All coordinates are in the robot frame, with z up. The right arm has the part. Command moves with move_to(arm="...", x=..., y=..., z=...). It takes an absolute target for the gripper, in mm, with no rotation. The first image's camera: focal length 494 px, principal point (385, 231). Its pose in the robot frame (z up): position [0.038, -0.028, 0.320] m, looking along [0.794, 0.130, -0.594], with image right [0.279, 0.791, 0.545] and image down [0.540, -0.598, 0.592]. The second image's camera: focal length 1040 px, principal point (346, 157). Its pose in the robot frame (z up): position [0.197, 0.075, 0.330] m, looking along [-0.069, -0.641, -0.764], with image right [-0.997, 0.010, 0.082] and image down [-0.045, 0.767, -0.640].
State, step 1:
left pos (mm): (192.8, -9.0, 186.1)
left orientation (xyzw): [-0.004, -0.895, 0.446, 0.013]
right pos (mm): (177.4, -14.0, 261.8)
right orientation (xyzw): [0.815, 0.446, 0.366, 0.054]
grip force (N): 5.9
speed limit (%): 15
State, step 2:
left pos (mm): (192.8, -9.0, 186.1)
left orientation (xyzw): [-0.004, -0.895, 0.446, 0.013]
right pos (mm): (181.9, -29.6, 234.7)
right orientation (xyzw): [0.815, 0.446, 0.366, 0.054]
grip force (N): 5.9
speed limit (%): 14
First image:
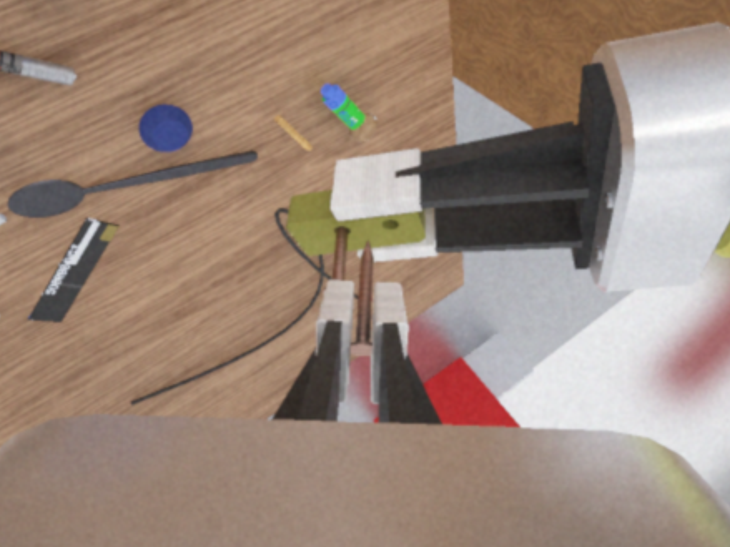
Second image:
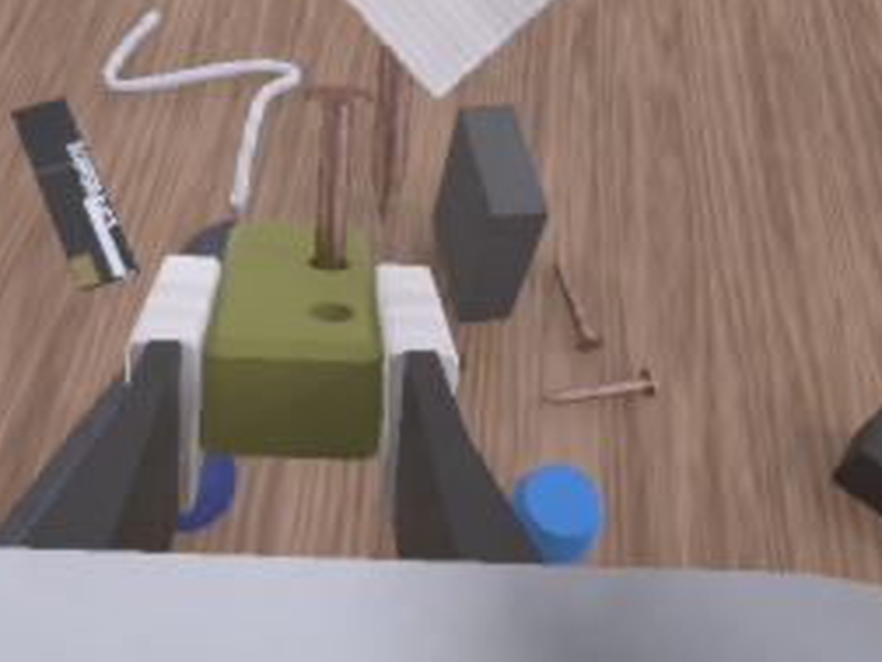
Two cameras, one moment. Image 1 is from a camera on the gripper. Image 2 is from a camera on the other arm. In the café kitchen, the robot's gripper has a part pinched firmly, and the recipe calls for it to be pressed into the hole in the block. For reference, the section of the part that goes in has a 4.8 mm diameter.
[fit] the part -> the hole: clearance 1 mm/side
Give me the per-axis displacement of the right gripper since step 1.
(4.5, -15.6, -27.1)
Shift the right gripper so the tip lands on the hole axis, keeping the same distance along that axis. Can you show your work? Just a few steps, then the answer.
Now at (181.9, -29.6, 234.7)
Move by (7.3, 5.0, 3.6)
x: 181.9 + 7.3 = 189.2
y: -29.6 + 5.0 = -24.6
z: 234.7 + 3.6 = 238.3
Final answer: move_to(arm="right", x=189.2, y=-24.6, z=238.3)
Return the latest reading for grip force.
5.9 N
